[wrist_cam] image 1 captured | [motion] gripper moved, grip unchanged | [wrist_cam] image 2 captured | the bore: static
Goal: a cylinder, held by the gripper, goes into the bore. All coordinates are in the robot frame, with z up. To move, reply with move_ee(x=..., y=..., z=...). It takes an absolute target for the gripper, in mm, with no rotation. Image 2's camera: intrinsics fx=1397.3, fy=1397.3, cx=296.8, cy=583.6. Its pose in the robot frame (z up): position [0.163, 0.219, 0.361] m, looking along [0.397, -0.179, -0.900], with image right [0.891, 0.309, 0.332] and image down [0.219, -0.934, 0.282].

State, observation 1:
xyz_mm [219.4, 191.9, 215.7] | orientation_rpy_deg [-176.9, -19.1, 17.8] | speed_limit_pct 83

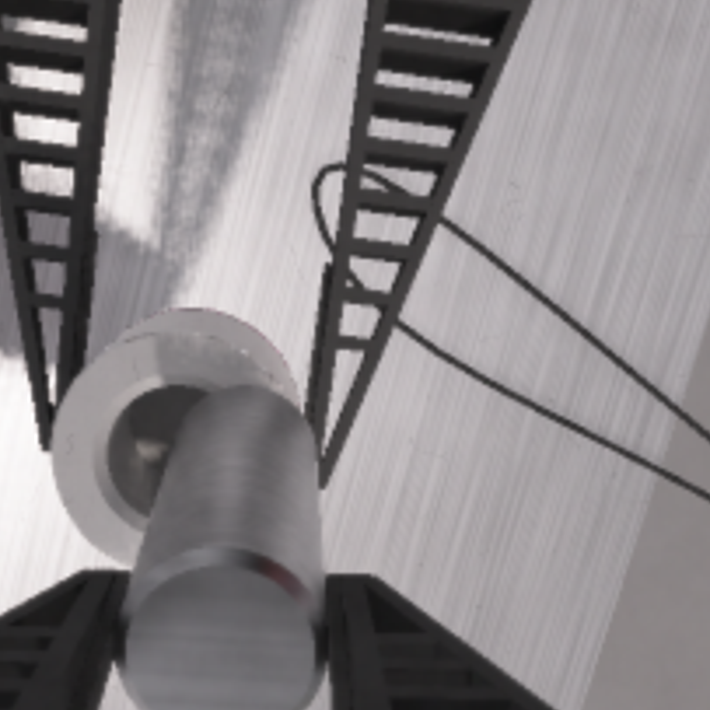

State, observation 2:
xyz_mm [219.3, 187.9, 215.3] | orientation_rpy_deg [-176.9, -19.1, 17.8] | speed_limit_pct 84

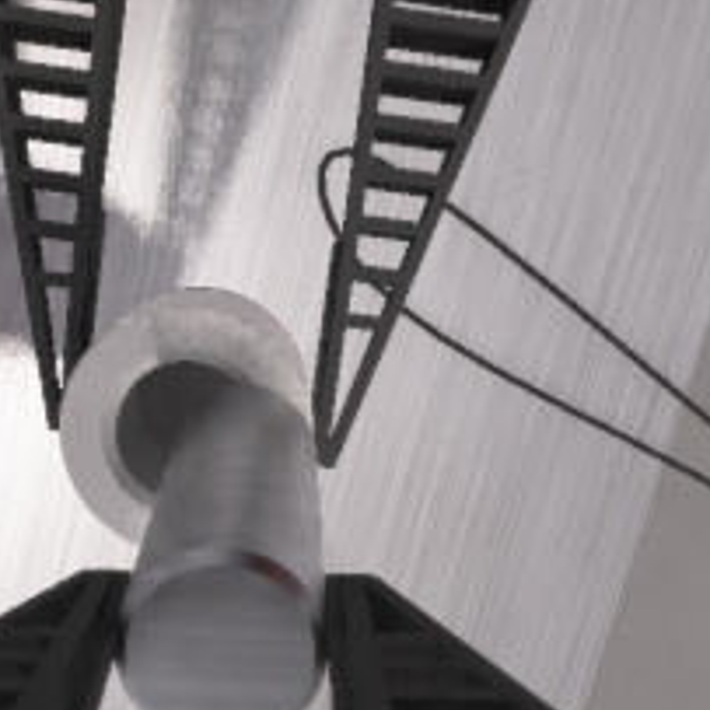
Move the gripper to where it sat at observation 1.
move_ee(x=219.4, y=191.9, z=215.7)
